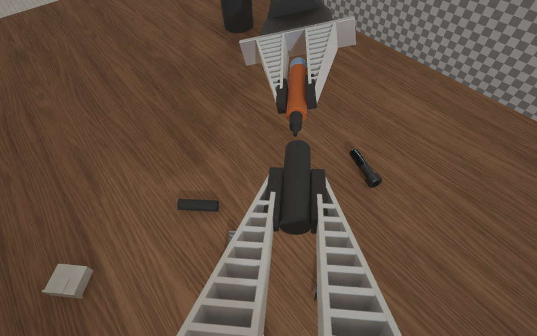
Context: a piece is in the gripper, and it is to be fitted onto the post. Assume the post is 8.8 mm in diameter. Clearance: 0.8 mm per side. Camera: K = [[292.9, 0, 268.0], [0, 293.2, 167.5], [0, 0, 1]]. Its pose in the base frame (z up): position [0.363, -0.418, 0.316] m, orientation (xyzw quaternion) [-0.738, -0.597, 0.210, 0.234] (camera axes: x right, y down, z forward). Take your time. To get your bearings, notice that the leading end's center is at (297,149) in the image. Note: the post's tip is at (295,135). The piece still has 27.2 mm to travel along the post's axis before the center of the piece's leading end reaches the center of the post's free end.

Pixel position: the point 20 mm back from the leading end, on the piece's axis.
(296,177)

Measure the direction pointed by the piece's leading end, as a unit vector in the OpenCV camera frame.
[0.10, -0.71, 0.69]

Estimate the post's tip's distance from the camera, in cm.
18.5 cm

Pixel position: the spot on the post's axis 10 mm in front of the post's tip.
(294,145)

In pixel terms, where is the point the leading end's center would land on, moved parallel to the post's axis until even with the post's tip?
(299,118)

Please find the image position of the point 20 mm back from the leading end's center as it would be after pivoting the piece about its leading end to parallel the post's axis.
(296,177)

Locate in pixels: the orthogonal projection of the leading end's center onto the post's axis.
(293,166)

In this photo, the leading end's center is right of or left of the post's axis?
Right

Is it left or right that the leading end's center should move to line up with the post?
Left

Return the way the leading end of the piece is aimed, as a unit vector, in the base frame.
[-0.95, 0.29, -0.14]

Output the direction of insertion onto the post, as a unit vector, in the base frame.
[-0.95, 0.29, -0.13]

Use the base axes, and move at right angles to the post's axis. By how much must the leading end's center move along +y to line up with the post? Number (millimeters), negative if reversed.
-2.1

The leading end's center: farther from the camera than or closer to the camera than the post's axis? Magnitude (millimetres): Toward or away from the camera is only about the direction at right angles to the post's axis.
12.9 mm closer

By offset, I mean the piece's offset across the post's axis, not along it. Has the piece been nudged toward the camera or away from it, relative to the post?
Toward it

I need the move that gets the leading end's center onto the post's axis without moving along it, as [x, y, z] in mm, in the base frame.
[1.1, -2.1, -12.8]
